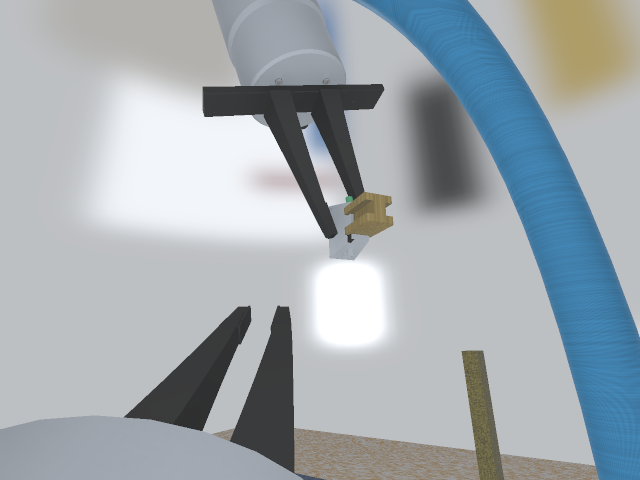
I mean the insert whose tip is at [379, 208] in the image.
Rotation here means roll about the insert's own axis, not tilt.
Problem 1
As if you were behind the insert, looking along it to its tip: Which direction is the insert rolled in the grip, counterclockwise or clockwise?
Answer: counterclockwise
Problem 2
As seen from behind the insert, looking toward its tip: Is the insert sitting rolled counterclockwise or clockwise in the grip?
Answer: counterclockwise
